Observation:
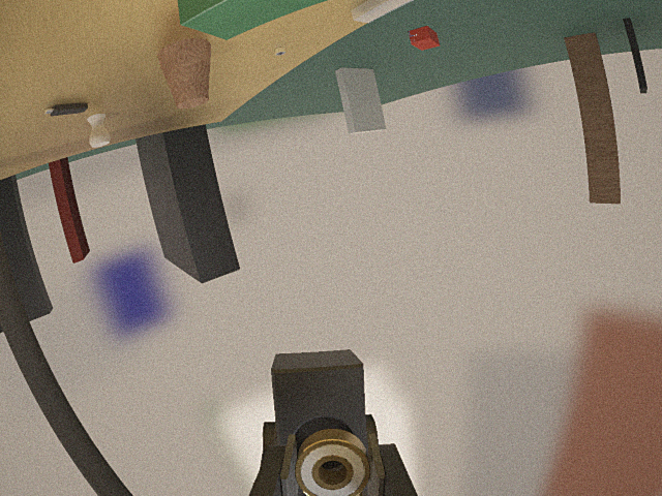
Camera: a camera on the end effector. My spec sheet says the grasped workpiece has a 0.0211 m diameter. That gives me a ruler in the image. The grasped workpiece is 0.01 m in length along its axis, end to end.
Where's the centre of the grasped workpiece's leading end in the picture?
[332, 459]

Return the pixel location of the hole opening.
[324, 445]

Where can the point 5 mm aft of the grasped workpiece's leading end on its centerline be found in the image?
[332, 466]

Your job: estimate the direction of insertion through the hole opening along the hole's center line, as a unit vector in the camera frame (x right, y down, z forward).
[-0.10, 0.13, 0.99]

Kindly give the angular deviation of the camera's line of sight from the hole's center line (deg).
26°

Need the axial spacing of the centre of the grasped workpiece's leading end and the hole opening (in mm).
14.4 mm

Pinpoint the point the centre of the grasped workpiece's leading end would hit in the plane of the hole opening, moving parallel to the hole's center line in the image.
[327, 440]

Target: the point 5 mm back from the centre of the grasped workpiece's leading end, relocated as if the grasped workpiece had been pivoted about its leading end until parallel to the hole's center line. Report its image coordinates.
[334, 467]

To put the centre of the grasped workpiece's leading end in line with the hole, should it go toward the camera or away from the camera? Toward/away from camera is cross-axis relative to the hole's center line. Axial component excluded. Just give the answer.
away

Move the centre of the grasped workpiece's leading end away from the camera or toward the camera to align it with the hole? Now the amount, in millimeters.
away, 1.5 mm

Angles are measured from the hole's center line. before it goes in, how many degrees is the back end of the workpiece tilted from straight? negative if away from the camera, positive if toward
+6°

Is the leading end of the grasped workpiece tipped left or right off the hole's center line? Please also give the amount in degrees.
right, 5°

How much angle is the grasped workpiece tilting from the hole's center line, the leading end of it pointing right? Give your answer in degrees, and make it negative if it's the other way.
5
